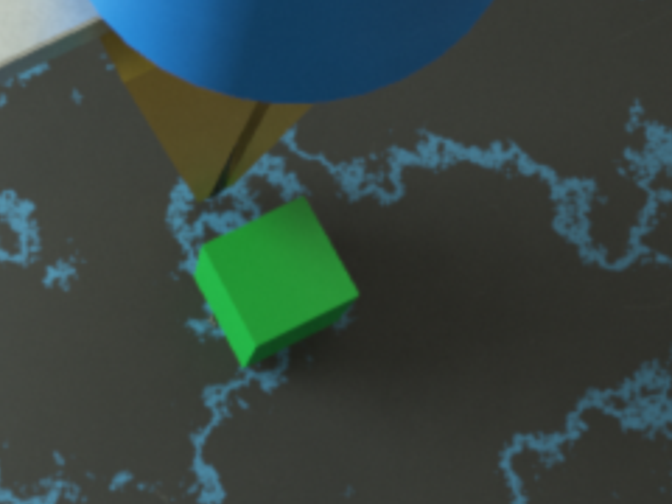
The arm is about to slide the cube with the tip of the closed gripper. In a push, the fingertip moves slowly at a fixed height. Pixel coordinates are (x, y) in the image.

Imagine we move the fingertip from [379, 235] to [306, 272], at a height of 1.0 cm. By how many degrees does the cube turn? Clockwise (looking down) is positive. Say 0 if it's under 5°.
0
